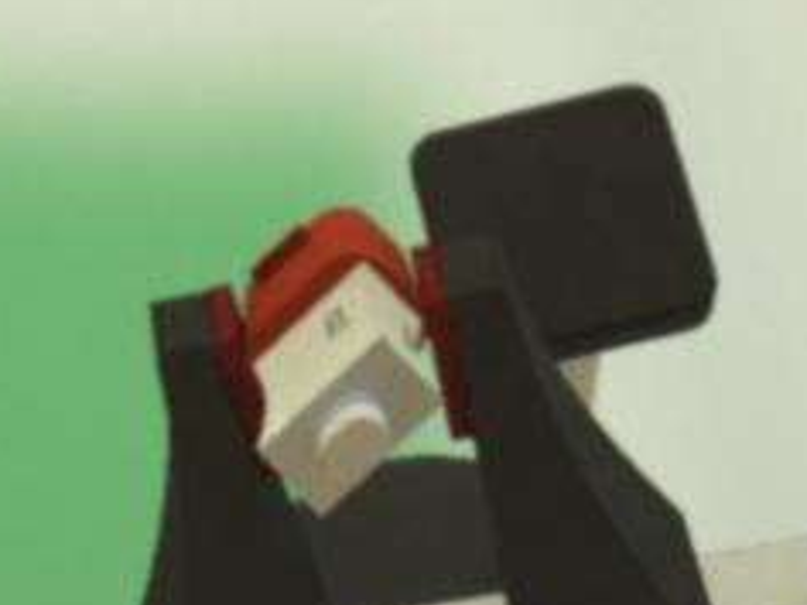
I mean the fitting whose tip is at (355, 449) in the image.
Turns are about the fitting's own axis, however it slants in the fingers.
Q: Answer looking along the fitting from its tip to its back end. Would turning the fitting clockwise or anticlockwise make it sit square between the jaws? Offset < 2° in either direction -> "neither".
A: Clockwise
